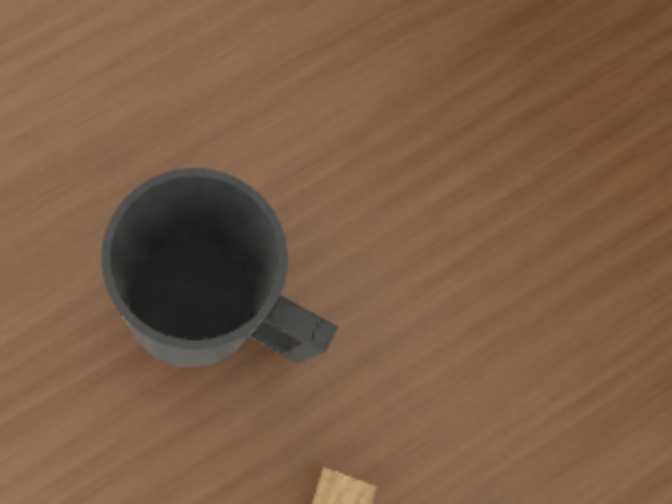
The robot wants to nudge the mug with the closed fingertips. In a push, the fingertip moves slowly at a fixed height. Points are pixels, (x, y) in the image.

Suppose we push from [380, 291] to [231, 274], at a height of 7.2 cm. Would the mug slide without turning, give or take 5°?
Yes.
